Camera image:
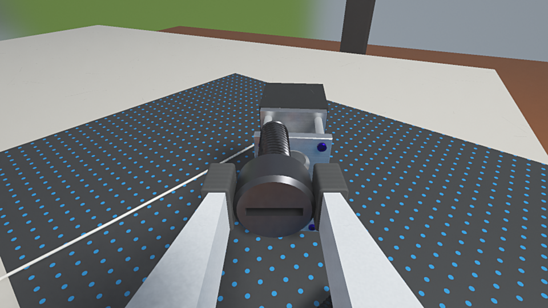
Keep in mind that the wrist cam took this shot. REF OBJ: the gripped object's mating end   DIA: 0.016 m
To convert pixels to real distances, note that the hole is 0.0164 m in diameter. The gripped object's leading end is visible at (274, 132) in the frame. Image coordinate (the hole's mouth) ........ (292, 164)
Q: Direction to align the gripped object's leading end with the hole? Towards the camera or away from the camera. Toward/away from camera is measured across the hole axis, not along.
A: Away
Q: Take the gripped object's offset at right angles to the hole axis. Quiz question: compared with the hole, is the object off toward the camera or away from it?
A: Toward it
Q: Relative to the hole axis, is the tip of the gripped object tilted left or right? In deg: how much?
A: Left, 4°
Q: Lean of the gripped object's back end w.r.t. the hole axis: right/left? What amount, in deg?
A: Right, 4°
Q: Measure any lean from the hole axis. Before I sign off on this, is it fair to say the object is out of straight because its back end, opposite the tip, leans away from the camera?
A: No
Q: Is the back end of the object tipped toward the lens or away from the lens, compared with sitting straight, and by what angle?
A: Toward the lens, 3°
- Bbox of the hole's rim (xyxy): [279, 153, 306, 174]
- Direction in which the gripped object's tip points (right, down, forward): [0.00, -0.52, 0.85]
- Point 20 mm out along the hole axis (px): (292, 186)
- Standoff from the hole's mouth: 0.08 cm
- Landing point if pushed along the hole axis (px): (274, 132)
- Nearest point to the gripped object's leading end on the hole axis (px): (292, 164)
